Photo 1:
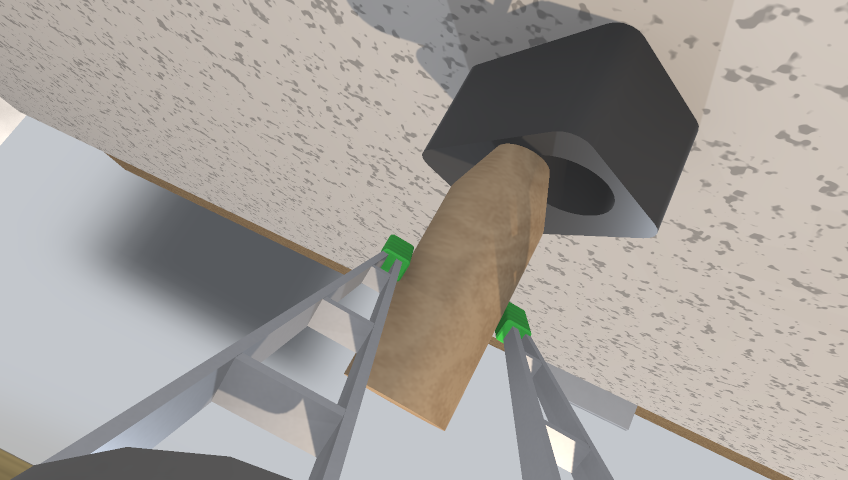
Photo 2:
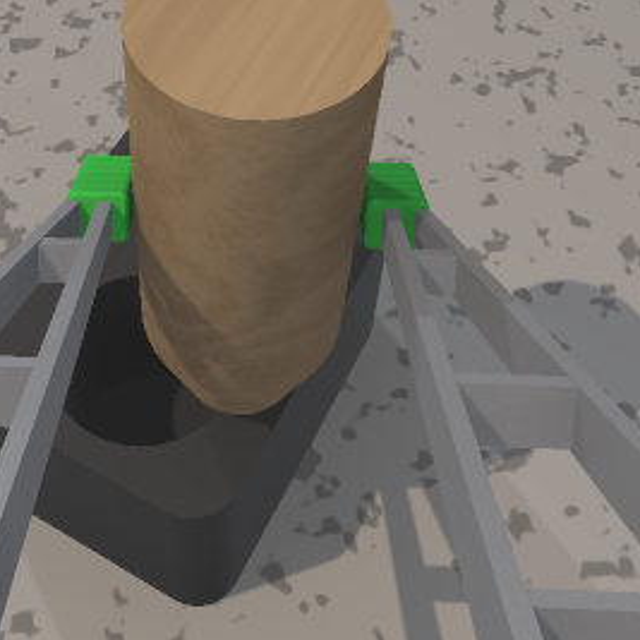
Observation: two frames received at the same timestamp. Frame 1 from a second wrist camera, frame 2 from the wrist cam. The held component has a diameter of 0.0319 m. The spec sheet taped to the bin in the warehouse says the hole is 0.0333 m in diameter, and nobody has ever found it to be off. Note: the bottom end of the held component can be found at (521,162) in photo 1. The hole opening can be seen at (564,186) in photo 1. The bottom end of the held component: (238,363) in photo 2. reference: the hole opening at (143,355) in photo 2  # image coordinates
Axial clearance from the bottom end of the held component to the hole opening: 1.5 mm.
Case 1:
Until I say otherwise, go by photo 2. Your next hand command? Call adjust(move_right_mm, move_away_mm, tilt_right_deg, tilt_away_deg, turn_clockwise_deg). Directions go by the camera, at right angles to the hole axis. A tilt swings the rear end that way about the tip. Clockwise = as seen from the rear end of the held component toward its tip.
adjust(-16.3, 3.1, -1, 0, 0)
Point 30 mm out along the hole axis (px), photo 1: (527,265)
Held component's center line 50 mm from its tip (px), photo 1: (450,296)
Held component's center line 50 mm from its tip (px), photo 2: (247,189)
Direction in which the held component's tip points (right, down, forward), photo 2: [0.01, 0.66, 0.75]
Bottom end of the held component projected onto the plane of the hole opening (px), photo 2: (238,367)
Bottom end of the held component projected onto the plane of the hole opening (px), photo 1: (523,159)
